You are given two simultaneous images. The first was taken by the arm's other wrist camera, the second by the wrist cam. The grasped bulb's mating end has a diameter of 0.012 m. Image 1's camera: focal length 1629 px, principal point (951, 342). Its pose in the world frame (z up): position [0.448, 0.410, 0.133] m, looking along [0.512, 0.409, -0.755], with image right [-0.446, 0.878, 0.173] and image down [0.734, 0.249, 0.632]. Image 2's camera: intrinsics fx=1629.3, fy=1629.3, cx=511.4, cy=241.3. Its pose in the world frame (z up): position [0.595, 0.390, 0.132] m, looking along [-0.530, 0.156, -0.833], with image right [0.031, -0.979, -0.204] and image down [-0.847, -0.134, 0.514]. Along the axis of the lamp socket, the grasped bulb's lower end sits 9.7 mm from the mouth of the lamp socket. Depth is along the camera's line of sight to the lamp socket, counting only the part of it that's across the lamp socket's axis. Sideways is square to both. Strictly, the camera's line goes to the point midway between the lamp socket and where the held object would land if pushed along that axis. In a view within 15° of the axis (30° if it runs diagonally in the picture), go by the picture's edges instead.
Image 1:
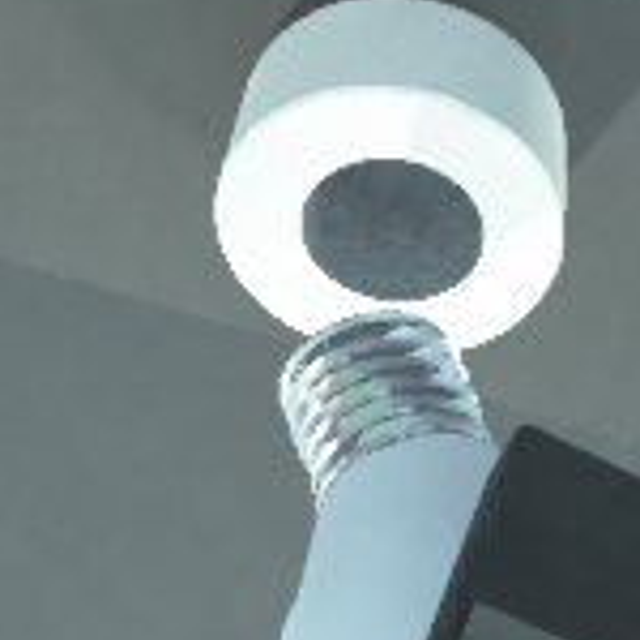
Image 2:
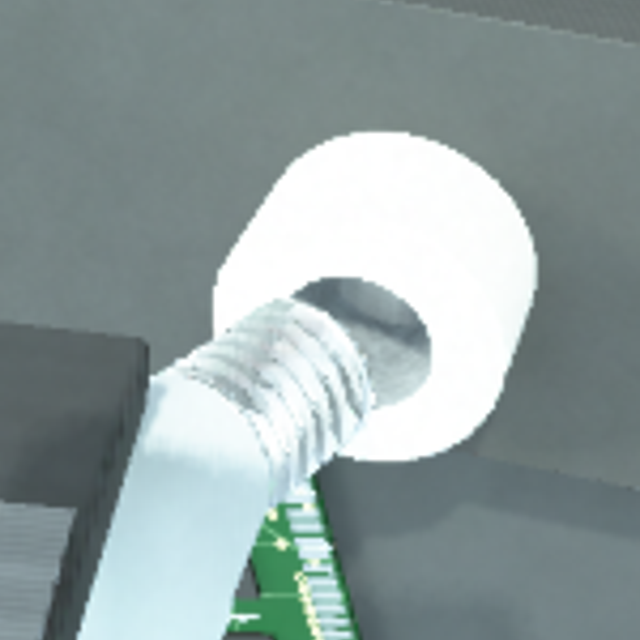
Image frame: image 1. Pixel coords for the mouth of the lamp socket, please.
(393, 232)
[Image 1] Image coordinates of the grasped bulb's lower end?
(367, 367)
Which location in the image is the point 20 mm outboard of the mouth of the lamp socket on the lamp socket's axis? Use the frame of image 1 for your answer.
(366, 419)
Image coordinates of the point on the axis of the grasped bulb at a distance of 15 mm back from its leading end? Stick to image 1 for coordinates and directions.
(428, 534)
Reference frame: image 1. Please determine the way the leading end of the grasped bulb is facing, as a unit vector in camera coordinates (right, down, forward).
[-0.46, -0.70, 0.56]
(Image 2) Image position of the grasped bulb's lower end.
(312, 368)
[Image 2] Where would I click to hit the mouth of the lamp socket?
(355, 343)
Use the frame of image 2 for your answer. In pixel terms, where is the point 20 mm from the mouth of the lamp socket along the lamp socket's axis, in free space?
(272, 510)
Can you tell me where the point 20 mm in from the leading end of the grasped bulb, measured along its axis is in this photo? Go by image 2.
(114, 519)
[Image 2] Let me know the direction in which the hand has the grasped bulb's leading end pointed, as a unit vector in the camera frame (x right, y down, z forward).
[0.53, -0.42, 0.74]
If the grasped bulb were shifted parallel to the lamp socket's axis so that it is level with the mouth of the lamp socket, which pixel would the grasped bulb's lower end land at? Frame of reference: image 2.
(350, 294)
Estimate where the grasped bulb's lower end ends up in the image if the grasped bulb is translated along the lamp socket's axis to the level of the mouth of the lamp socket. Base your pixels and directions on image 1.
(380, 281)
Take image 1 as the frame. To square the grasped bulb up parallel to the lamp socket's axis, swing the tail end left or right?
Left
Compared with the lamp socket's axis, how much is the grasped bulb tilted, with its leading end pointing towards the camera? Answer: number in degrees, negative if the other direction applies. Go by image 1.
+4
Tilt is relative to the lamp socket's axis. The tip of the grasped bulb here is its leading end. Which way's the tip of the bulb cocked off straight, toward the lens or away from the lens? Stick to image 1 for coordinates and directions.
Toward
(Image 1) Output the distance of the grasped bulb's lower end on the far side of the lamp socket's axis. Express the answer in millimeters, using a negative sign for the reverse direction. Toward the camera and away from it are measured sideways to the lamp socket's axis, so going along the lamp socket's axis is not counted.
+4.6
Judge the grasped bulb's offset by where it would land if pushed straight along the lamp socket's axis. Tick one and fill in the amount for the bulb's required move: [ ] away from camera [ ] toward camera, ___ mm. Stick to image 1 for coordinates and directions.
Toward camera, 4.6 mm
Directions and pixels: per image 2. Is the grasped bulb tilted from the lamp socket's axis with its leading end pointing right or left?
Right
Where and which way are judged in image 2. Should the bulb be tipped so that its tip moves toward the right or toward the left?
Its tip should move toward the left.
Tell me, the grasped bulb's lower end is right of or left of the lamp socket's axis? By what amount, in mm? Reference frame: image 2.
Left, 2.1 mm
